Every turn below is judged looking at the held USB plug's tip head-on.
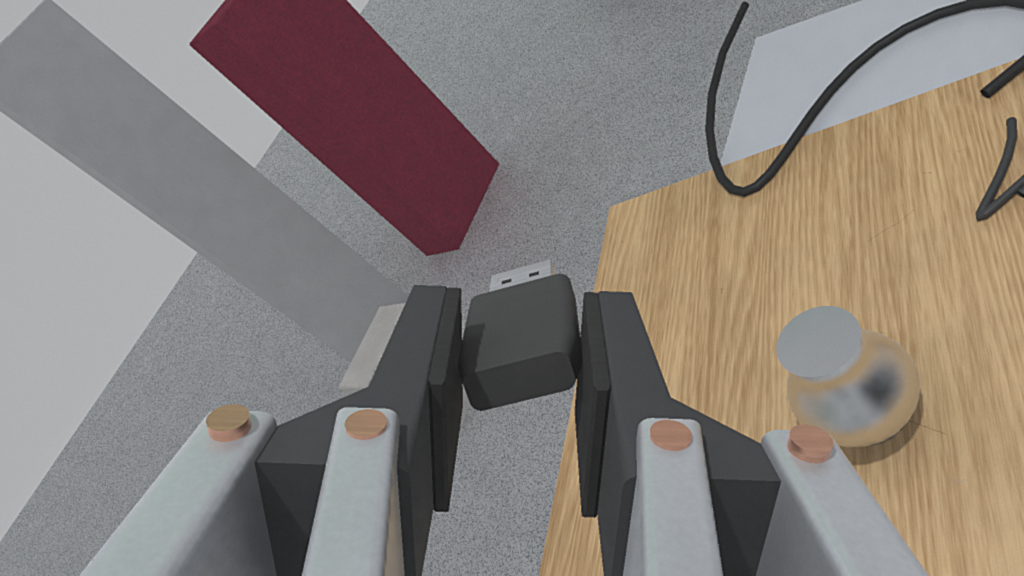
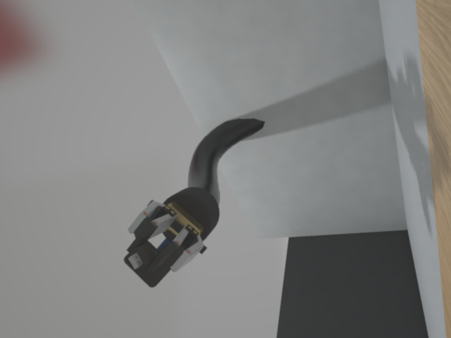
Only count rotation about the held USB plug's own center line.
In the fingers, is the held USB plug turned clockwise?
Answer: Yes
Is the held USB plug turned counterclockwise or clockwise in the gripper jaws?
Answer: Clockwise
